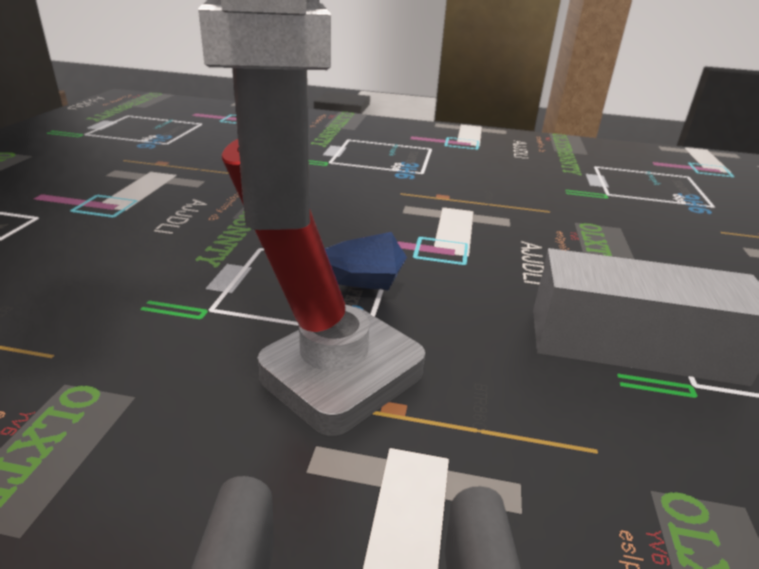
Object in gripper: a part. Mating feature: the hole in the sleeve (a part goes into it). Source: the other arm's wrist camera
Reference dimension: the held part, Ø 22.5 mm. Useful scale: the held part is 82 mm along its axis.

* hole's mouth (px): (334, 323)
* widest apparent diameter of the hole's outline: 50 px
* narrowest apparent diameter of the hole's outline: 29 px
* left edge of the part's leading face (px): (296, 318)
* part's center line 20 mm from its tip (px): (307, 279)
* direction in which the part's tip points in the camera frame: [0.22, 0.73, 0.64]
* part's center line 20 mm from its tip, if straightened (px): (321, 274)
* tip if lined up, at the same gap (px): (334, 307)
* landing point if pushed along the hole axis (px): (321, 329)
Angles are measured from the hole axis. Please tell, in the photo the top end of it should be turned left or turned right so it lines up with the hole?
right
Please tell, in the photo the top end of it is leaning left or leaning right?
left
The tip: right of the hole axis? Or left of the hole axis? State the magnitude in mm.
5.9 mm left
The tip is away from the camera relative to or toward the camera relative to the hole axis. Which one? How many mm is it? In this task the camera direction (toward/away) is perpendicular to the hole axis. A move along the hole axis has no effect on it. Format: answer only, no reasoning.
4.3 mm toward
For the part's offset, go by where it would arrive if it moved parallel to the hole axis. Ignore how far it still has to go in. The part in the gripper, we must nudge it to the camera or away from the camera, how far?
Away from the camera, 4.3 mm.
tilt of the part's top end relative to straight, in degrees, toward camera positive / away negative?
+8°
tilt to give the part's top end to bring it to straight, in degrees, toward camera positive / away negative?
-8°
